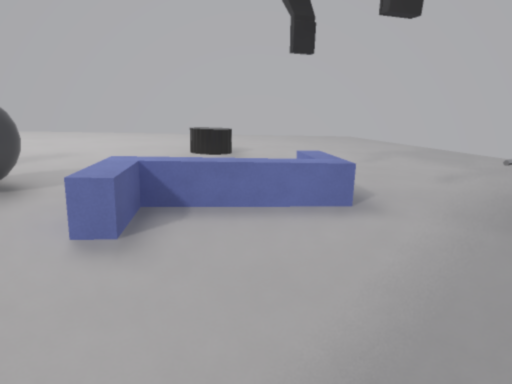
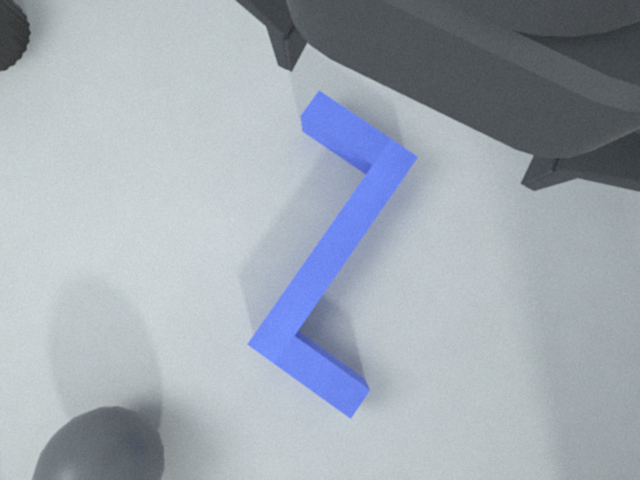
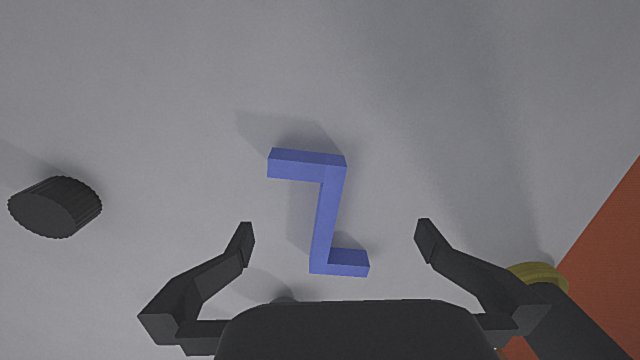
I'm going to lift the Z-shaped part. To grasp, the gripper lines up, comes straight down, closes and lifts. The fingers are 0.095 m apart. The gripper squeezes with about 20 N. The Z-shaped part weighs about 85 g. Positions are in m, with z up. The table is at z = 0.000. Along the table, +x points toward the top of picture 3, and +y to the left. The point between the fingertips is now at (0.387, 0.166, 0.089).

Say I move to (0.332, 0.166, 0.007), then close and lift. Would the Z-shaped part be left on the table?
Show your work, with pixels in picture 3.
Open fingertips: (280, 217) and (374, 215)
Their height above the table: 0.007 m
Way in: clear.
The fingers overlap it by 0.017 m from their tips.
Width at the pads: 0.019 m
Once gripped, the pads press on it head-on.
Weight: about 85 g
Center of mass: (324, 219), 0.000 m horizontally from the middle of where it's gripped
The pads can hold that.
Answer: No.

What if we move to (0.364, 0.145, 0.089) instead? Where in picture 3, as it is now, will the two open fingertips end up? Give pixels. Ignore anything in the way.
(292, 258) and (440, 255)

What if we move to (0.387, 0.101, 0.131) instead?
(382, 296) and (600, 291)

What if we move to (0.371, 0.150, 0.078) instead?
(285, 238) and (428, 235)

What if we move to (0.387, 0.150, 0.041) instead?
(289, 188) and (413, 186)
